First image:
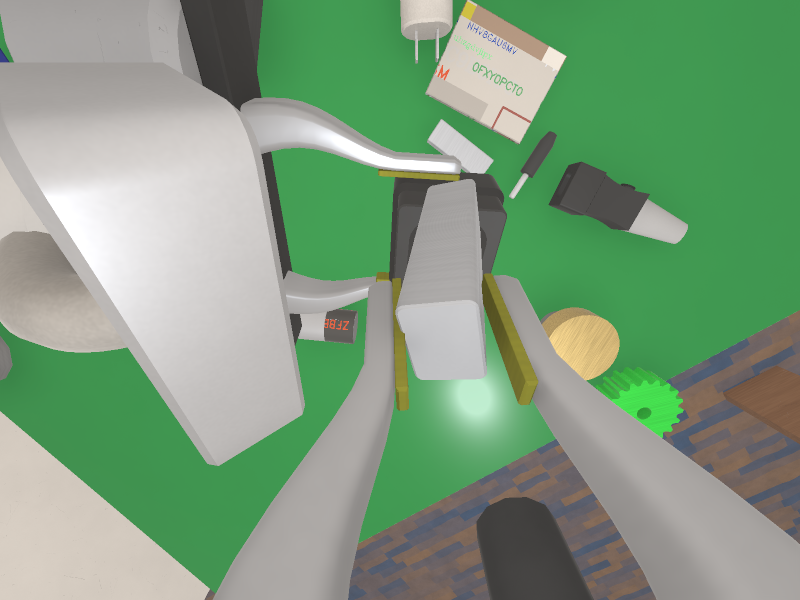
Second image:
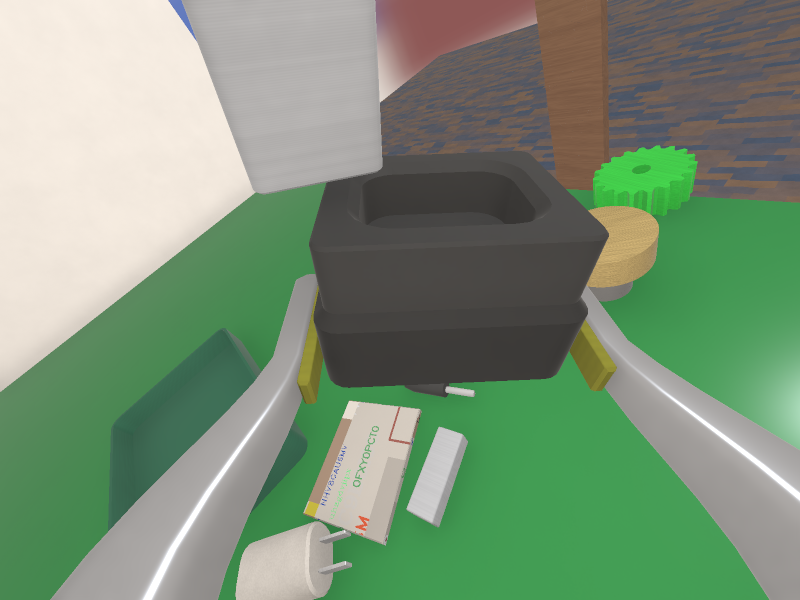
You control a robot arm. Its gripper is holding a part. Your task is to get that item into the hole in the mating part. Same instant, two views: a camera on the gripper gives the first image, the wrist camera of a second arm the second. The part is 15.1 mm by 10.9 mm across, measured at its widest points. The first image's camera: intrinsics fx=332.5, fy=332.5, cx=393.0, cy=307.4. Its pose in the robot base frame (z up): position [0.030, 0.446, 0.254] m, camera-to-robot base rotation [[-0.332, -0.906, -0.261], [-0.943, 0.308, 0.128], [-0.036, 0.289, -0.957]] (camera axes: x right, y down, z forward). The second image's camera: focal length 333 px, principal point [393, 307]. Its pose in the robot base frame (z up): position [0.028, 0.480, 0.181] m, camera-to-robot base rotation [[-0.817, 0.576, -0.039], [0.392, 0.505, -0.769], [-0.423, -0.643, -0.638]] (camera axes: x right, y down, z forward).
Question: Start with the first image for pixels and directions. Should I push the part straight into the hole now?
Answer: Not yet. Swing the part's back end 8° to the right and 2° away from the viewer, pivoting on its tip. Turn it 17° clockwise, as seen from its back end. Shift the part 4.9 mm to the left and 15.6 mm away from the viewer. Then slide it straight in.
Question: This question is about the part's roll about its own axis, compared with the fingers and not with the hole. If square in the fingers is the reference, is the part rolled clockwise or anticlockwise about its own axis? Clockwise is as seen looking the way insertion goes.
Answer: anticlockwise
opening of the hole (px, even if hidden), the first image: [444, 262]
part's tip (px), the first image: [454, 213]
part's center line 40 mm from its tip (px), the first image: [444, 327]
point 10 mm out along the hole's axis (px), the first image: [447, 283]
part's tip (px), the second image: [313, 163]
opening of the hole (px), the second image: [442, 187]
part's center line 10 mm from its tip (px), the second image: [293, 66]
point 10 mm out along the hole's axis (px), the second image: [449, 100]
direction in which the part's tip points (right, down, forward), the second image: [0.02, 0.64, 0.77]
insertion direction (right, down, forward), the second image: [0.03, 0.74, 0.67]
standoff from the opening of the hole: 3.9 mm
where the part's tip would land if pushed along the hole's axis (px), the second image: [319, 193]
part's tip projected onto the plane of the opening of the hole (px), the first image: [453, 206]
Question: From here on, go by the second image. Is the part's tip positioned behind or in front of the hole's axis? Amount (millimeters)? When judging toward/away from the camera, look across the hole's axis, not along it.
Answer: 0.0 mm
